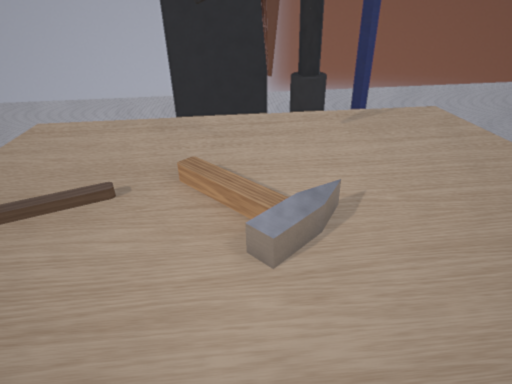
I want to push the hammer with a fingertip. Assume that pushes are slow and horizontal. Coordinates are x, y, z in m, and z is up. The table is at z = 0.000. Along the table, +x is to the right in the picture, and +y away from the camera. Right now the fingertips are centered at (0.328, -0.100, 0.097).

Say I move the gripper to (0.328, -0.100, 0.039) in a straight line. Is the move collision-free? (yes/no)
yes
